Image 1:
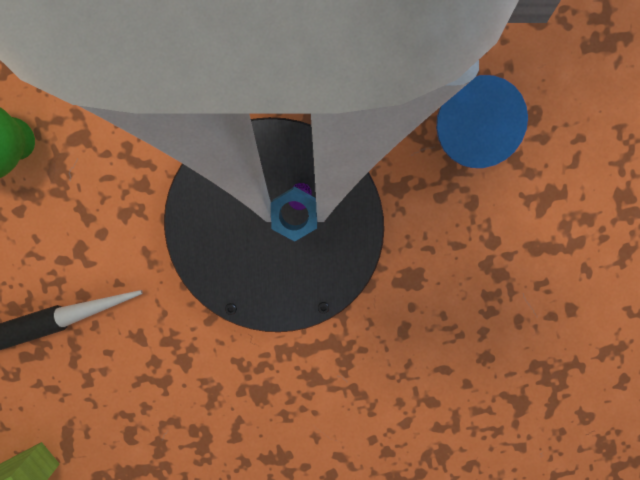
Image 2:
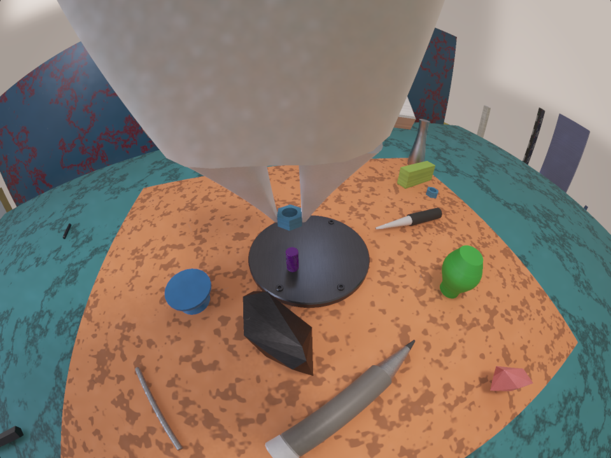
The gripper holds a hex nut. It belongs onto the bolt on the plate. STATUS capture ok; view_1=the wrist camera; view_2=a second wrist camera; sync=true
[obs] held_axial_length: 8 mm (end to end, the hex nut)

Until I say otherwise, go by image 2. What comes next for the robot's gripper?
It's lined up and straight, so guide it straight on.
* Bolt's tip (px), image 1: (299, 199)
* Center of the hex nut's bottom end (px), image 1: (295, 211)
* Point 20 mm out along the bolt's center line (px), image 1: (296, 207)
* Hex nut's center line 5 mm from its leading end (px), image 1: (294, 214)
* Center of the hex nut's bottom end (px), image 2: (290, 222)
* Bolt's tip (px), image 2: (291, 251)
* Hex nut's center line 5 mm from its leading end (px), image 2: (289, 216)
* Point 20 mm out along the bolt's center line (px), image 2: (290, 231)
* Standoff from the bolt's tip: 28 mm
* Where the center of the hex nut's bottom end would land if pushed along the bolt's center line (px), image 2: (291, 251)
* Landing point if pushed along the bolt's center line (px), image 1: (299, 199)
